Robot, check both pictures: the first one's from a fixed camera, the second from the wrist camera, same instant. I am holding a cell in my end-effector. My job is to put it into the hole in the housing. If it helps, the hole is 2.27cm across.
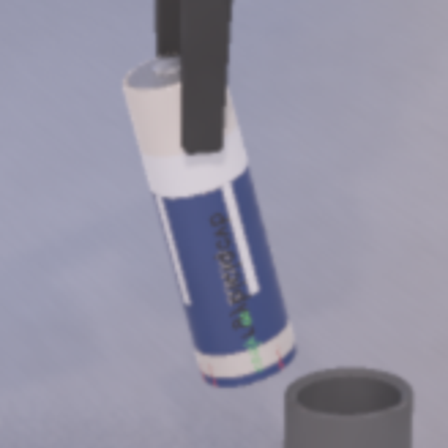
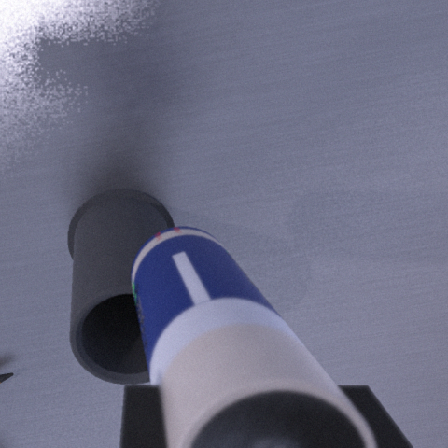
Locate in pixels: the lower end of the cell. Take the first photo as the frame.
(250, 364)
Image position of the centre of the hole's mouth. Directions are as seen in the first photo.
(349, 391)
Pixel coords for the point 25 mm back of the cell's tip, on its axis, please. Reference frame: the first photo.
(222, 260)
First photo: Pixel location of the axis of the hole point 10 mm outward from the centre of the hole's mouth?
(350, 347)
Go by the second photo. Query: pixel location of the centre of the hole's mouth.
(130, 338)
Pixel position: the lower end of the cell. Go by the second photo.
(181, 275)
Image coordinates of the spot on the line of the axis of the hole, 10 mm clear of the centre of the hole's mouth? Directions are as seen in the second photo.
(133, 367)
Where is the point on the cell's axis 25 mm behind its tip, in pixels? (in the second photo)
(201, 318)
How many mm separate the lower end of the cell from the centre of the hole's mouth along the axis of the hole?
5 mm
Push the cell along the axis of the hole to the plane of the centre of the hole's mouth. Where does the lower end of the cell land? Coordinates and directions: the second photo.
(178, 263)
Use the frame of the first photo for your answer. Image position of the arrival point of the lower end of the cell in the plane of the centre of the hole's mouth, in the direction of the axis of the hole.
(249, 384)
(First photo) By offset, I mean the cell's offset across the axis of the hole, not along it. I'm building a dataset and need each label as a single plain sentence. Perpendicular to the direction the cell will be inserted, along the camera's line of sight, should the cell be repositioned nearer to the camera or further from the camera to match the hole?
It should be repositioned nearer to the camera.
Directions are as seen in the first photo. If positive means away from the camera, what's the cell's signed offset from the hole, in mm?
+4 mm
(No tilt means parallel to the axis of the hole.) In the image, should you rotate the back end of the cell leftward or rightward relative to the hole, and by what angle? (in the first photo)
Rightward, 15°
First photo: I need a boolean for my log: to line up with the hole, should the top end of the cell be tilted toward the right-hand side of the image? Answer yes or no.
yes
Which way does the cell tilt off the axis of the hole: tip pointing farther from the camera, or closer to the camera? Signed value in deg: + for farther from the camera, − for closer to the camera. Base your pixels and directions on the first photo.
+4
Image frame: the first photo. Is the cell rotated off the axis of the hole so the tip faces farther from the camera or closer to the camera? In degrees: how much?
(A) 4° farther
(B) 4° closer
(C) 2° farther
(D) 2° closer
A
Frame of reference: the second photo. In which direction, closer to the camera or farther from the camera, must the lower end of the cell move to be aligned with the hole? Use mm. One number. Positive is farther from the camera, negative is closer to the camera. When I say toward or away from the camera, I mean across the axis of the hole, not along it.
+18
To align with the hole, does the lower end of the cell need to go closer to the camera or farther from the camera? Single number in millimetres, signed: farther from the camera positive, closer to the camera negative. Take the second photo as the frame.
+18
